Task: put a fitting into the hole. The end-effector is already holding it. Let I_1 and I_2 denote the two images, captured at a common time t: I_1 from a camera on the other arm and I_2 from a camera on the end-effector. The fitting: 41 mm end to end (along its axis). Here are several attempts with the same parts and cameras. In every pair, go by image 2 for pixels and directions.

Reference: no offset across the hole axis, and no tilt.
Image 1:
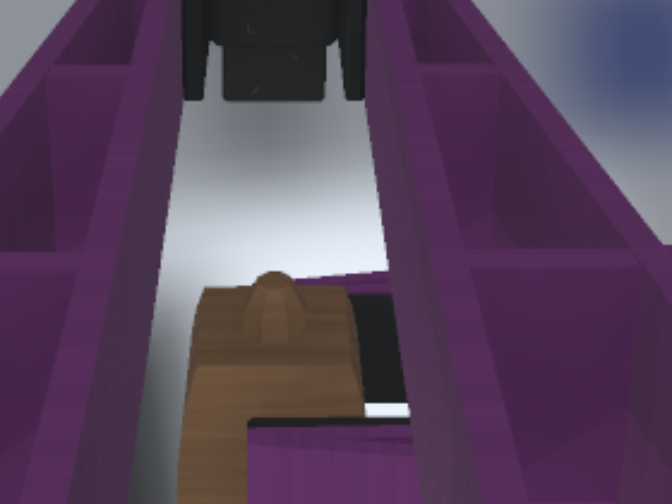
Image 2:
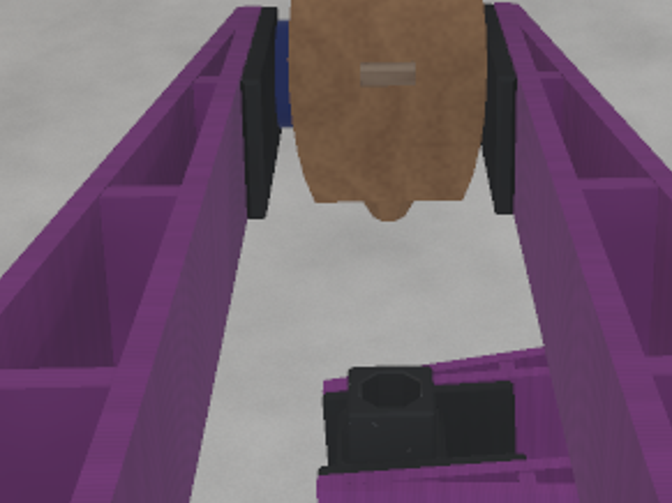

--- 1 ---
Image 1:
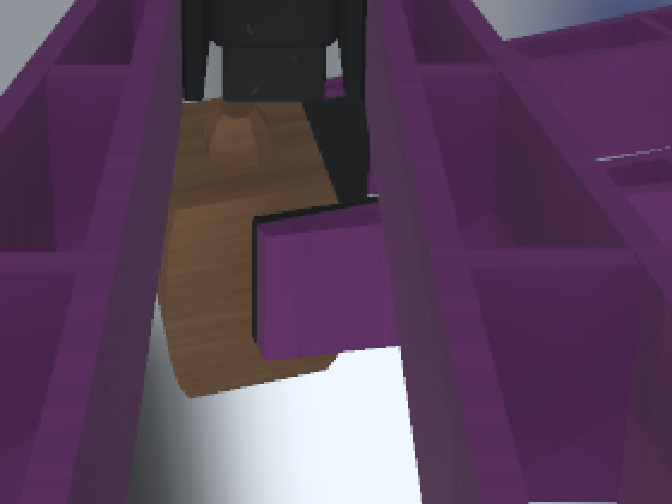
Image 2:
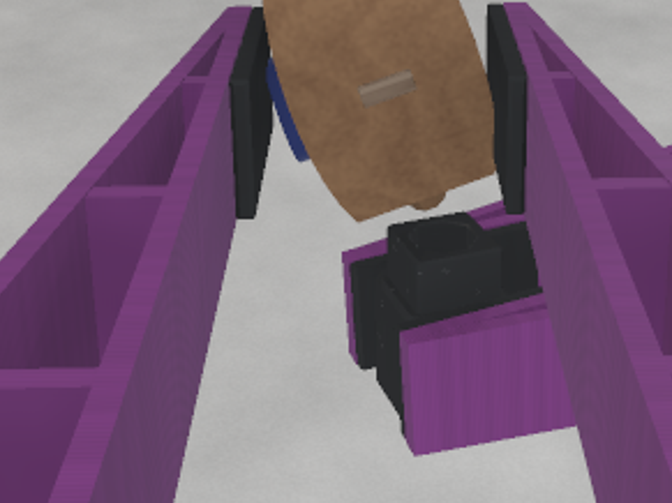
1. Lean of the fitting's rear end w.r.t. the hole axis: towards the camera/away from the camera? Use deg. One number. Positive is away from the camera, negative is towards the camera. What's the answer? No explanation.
-8
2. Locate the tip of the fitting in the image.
x=428, y=201
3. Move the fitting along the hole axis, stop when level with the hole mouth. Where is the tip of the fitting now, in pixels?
x=428, y=221
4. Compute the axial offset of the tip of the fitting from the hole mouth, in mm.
3.0 mm

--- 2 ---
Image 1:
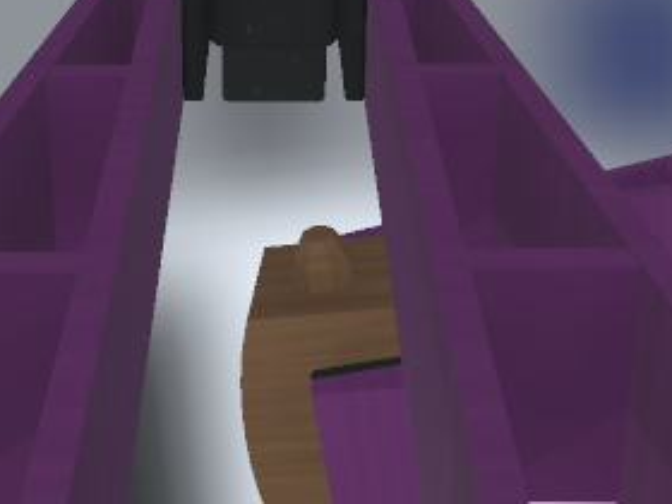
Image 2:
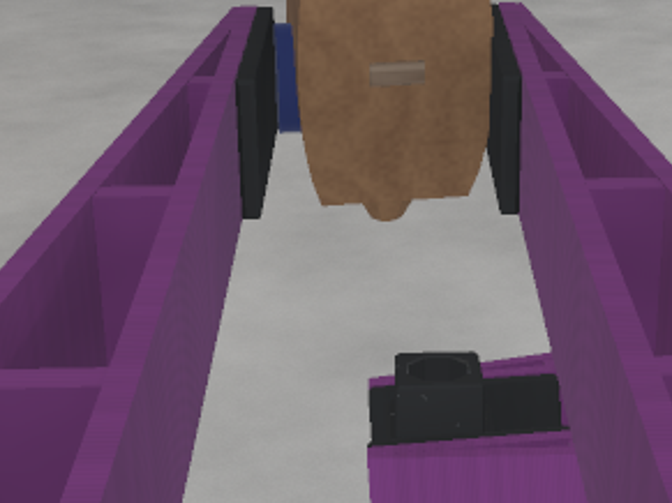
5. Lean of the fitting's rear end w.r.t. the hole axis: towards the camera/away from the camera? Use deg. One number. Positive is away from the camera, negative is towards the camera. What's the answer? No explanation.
-10
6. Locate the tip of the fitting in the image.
x=386, y=214
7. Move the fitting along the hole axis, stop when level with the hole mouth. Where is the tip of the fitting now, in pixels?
x=389, y=385
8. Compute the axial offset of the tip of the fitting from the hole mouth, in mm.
23.5 mm

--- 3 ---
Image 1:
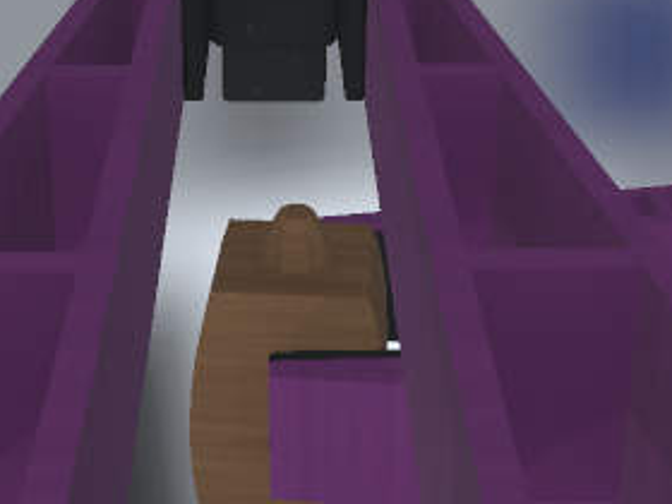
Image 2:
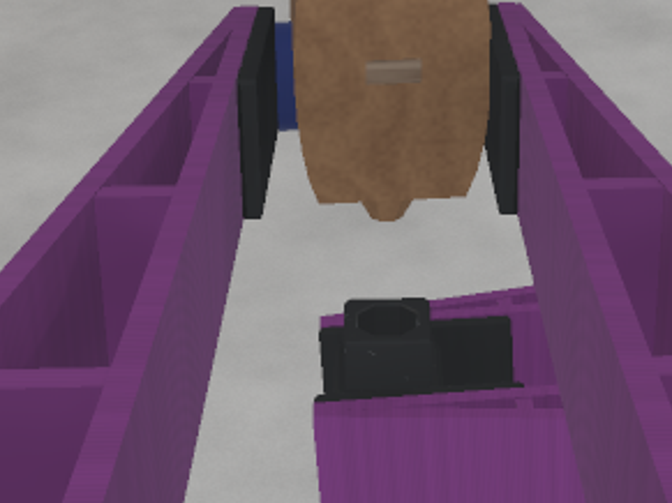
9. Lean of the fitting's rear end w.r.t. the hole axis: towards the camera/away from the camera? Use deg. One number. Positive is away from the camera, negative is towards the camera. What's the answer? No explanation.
0
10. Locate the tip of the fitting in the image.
x=386, y=214
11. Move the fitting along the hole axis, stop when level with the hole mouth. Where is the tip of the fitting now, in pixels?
x=387, y=329
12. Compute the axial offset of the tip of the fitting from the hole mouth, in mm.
16.8 mm
